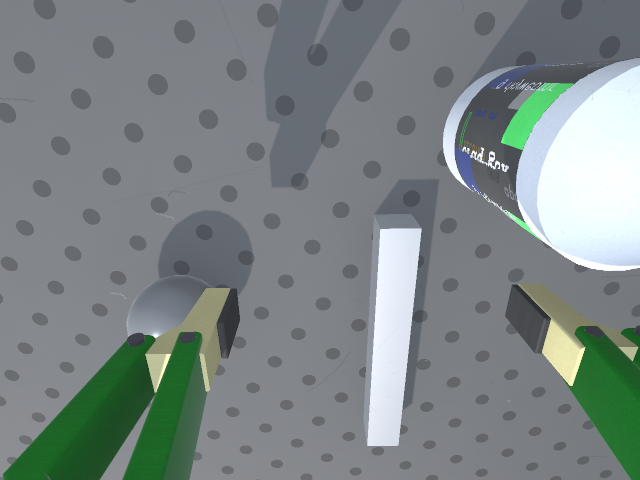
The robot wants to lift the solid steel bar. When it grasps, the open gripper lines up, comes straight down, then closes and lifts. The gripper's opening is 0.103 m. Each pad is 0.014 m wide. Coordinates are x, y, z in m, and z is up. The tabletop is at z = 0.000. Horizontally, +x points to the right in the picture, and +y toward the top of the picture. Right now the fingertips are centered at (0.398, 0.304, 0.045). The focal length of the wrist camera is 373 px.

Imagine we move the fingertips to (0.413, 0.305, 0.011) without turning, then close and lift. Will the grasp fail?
No
